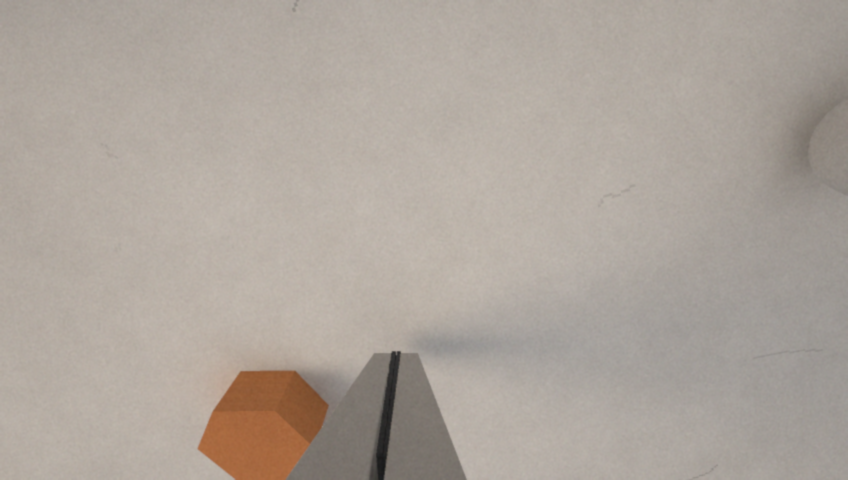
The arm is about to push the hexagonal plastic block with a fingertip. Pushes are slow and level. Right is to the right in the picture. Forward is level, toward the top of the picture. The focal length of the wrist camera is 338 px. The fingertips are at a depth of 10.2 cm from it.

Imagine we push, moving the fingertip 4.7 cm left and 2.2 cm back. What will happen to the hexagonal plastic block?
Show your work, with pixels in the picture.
The push goes from (397, 363) to (257, 414).
In the picture, it goes mostly left.
The center of mass is at (267, 425).
The push's line passes above the center of mass.
Pushing left, above the center of mass, turns it counterclockwise.
Answer: It slides, and turns counterclockwise by about 30° (seen from above).

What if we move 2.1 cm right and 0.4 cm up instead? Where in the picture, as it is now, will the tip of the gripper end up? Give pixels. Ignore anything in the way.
(468, 373)

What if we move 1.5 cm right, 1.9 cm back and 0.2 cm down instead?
(443, 404)

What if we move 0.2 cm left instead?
(390, 363)
